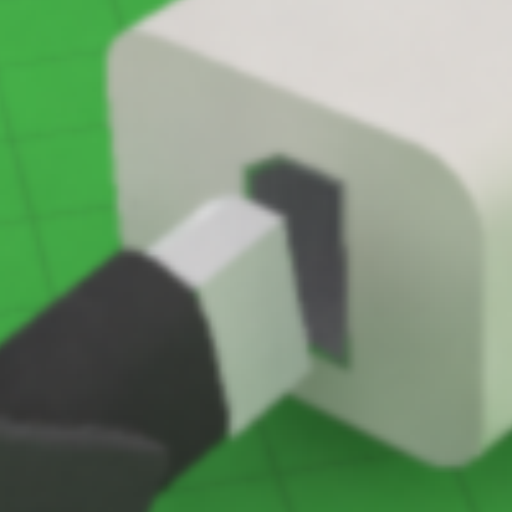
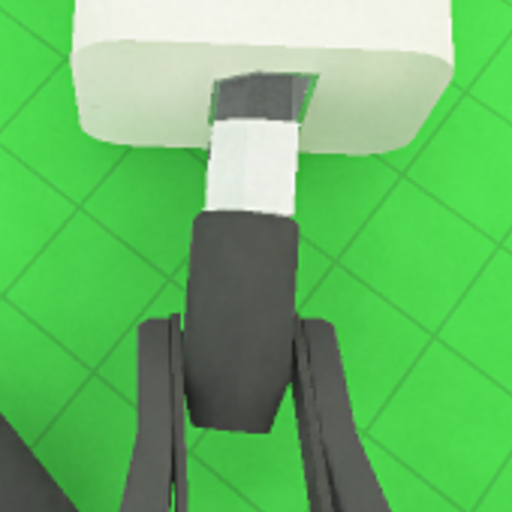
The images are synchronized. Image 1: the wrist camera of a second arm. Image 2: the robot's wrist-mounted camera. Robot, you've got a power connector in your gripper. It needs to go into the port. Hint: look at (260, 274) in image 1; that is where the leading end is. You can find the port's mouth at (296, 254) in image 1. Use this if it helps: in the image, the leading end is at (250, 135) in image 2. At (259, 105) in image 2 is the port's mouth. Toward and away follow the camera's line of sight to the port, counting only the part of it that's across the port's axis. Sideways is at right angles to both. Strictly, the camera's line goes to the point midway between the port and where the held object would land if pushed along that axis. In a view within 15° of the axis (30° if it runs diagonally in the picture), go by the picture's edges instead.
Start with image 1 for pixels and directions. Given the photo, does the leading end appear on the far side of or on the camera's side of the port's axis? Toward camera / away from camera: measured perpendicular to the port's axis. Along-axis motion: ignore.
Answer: far side
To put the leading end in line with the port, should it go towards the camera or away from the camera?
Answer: towards
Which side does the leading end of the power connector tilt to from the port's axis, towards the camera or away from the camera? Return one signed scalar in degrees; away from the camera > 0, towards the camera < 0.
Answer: -8
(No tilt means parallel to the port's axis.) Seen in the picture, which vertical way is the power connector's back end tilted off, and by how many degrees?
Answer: Down, 4°
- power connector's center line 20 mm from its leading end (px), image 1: (101, 403)
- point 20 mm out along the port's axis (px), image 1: (143, 360)
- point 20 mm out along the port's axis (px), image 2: (257, 262)
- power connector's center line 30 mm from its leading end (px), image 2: (232, 384)
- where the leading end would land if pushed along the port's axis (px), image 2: (251, 105)
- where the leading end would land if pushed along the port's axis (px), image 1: (288, 254)
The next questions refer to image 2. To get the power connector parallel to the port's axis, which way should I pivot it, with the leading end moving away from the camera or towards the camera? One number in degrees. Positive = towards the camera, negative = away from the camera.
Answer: -8
